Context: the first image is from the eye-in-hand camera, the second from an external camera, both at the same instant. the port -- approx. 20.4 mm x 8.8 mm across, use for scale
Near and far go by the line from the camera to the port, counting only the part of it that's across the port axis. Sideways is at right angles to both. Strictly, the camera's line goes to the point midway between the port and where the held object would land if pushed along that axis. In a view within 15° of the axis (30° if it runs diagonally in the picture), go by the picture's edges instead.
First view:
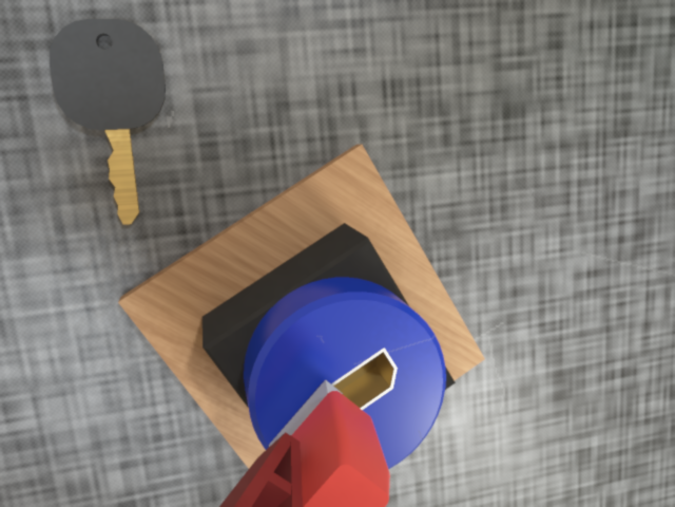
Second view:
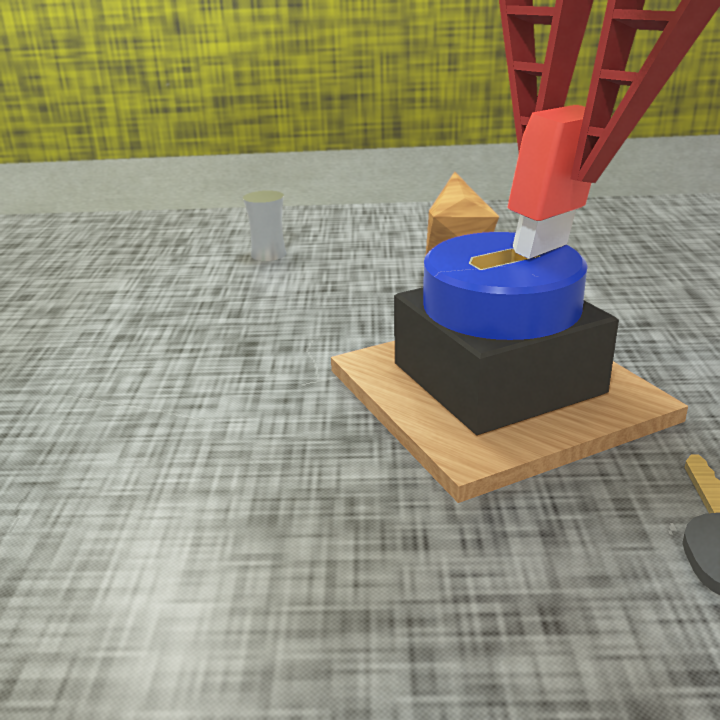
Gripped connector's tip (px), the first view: (310, 422)
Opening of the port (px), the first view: (356, 390)
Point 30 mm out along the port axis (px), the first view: (398, 460)
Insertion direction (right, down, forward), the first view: [-0.23, -0.20, 0.95]
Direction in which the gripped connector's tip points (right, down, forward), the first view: [-0.09, -0.15, 0.98]
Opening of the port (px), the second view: (501, 257)
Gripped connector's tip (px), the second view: (537, 246)
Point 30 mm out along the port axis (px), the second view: (507, 157)
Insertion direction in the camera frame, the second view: [0.03, 0.88, 0.47]
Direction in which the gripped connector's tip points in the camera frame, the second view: [-0.10, 0.84, 0.53]
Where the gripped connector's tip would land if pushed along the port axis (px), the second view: (536, 250)
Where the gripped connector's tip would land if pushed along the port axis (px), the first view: (310, 420)
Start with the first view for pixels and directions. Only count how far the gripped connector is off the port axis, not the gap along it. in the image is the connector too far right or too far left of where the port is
too far left
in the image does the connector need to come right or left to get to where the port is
right
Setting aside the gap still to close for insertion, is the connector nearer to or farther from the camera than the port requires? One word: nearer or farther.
farther
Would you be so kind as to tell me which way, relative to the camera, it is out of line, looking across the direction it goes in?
Away from the camera
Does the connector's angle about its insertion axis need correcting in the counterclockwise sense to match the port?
No.
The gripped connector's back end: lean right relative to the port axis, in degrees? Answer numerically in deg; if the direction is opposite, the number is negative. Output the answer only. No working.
-6.2
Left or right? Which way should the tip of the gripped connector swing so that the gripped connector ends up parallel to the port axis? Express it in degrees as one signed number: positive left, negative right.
6.2
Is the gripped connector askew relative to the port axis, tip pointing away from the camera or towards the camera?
Away
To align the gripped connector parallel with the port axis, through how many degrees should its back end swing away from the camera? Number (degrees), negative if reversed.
5.9
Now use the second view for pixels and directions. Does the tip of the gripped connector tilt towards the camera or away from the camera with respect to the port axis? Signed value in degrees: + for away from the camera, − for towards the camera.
2.0
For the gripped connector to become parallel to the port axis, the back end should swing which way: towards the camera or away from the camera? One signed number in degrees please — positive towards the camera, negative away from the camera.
-2.0
